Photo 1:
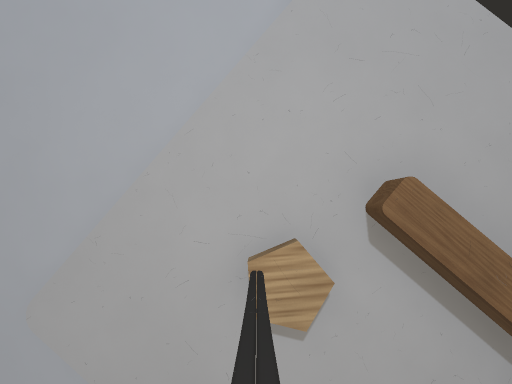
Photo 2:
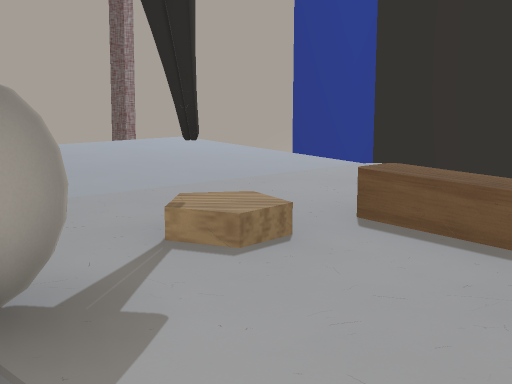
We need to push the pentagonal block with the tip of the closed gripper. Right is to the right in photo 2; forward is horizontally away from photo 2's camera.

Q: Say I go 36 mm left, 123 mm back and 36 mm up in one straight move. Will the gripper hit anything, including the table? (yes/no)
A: no
